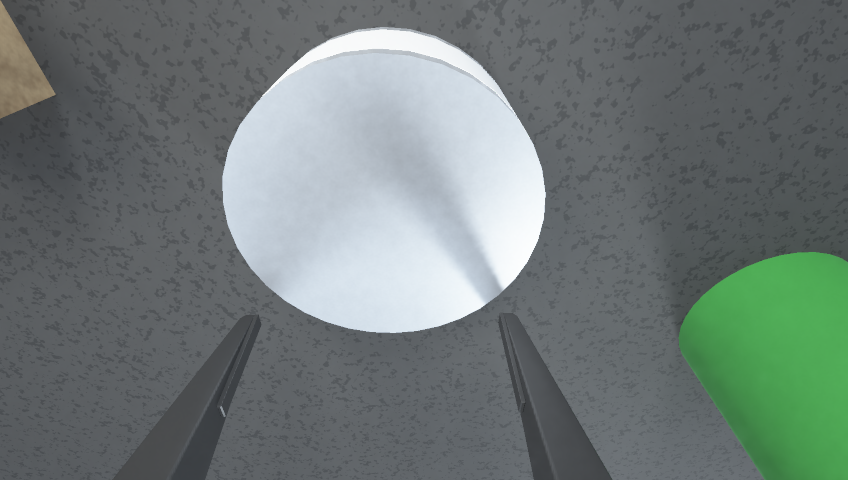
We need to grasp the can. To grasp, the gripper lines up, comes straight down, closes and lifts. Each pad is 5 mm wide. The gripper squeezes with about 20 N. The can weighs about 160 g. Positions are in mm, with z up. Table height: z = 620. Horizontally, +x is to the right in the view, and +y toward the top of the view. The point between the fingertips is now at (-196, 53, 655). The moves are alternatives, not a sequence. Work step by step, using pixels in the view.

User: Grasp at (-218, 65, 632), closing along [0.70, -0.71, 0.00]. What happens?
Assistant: Open fingertips: (220, 177) and (398, 304)
Their height above the table: 12 mm
Way in: clear.
The fingers overlap it by 23 mm from their tips.
They meet a corner or a slope.
That's too steep for friction to hold.
Answer: It slips out as the fingers close.

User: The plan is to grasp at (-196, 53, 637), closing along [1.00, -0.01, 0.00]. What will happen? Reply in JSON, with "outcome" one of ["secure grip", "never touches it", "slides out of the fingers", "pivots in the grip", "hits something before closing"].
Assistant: Open fingertips: (275, 282) and (490, 280)
Their height above the table: 17 mm
Way in: clear.
The fingers overlap it by 18 mm from their tips.
They meet a corner or a slope.
That's too steep for friction to hold.
Answer: {"outcome": "slides out of the fingers"}
